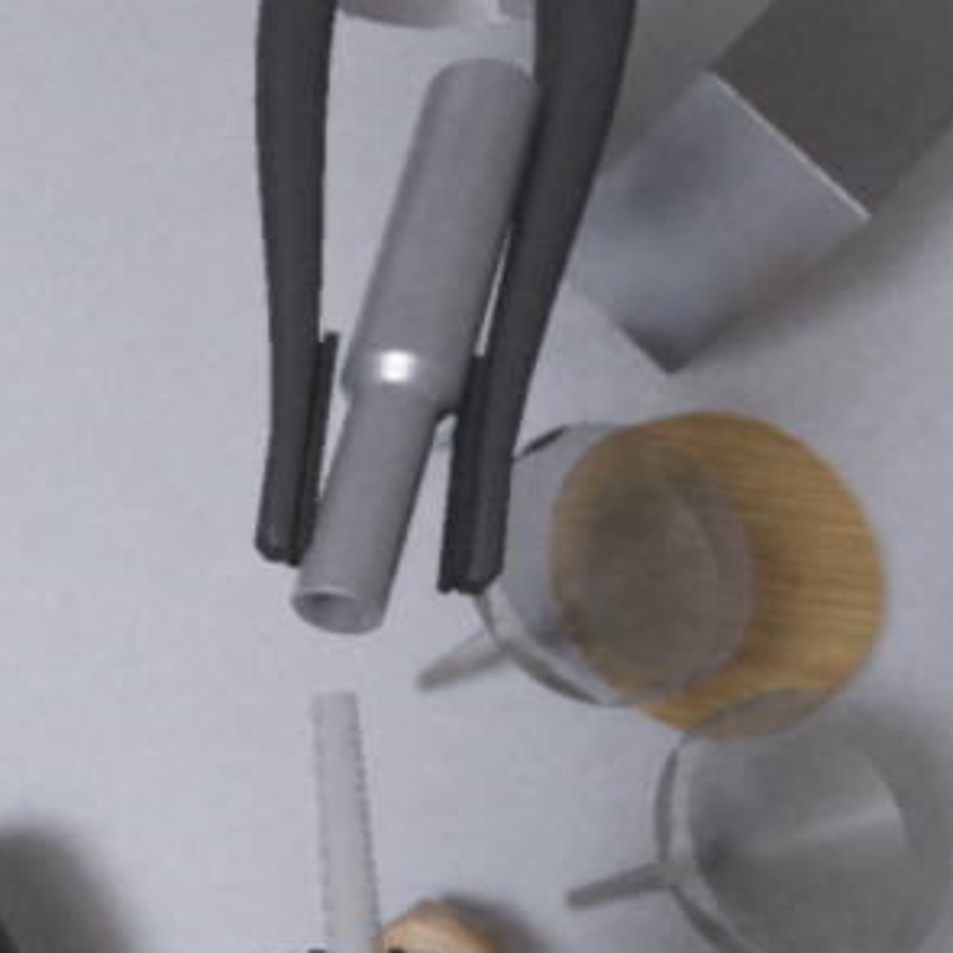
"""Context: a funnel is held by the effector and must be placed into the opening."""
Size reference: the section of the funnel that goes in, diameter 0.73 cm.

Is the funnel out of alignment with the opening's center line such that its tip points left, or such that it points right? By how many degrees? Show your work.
Tip at (333, 698)
30 mm back along its center line: (352, 921)
If it were straight, that would be at (274, 908)
The difference has a component of 79.1 px right
At about 8.09 px/mm, that's 79.1 / 8.09 = 9.8 mm
Its back end leans asin(9.8 / 30) = 19° that way, so its tip points left
=> Left, 19°
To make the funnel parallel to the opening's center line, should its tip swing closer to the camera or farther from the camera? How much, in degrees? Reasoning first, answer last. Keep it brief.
If it were straight, the funnel would be seen about 67° from end-on
It's seen about 71° from end-on
Its back end leans 71 - 67 = 4° farther from the camera, so its tip points closer to the camera
=> Farther, 4°
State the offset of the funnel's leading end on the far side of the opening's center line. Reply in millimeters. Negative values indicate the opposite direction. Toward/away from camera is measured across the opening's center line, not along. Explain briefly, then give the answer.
Tip at (333, 698), opening at (335, 613)
Gap along the axis ≈ 5.4 mm
Pushed straight in, it lands at (343, 662)
Its miss has a component of 45.6 px farther from the camera
Scale that way ≈ 3.4 px/mm
Offset = 45.6 / 3.4 = 13.4 mm
=> 13.4
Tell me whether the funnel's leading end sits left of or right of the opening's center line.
Right
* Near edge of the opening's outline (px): (339, 597)
